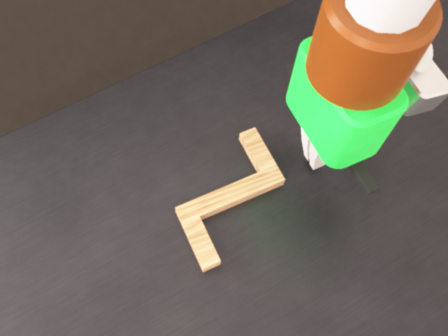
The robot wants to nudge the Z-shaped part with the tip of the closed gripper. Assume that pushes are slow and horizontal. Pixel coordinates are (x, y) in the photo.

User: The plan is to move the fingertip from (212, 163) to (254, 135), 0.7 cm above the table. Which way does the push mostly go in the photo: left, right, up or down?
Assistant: right

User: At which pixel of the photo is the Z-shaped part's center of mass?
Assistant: (230, 195)

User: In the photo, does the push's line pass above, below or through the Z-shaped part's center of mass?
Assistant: Above it

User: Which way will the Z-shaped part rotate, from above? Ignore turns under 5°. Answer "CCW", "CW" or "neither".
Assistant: CW
